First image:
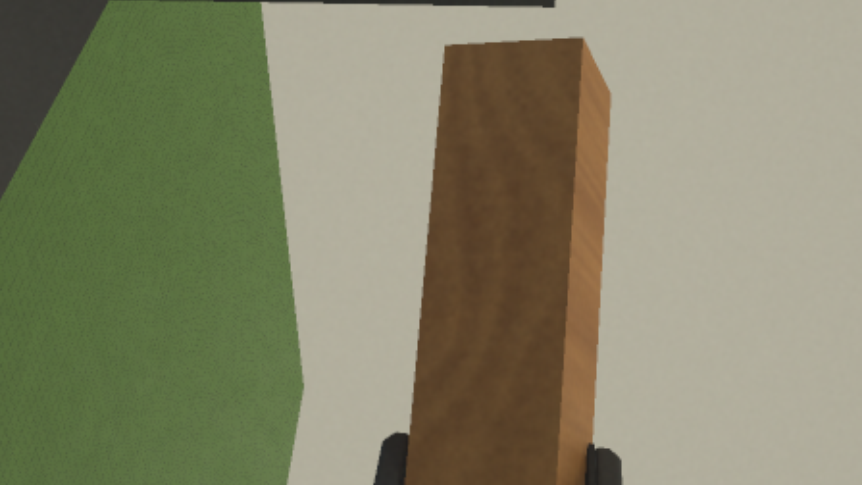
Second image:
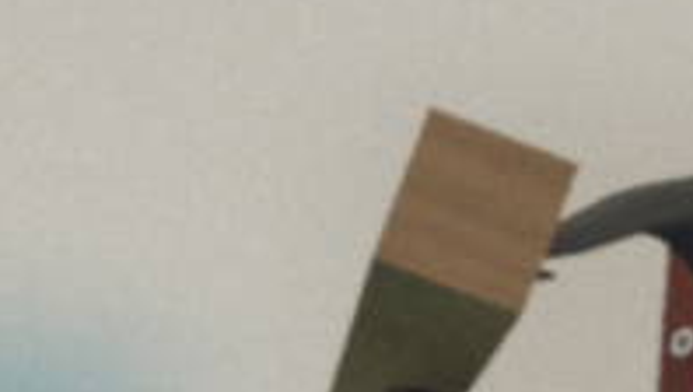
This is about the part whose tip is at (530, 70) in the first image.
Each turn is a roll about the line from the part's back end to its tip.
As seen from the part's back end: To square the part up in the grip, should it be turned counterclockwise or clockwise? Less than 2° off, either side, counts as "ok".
Clockwise
